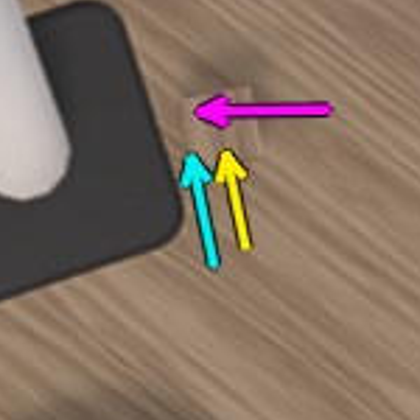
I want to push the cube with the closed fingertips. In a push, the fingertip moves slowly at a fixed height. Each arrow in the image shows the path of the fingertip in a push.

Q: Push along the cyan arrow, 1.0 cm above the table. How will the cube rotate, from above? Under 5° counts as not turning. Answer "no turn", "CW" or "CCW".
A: CW

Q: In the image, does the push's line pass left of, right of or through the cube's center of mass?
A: Left of it

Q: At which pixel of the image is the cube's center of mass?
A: (219, 131)

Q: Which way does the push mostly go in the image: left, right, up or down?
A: up
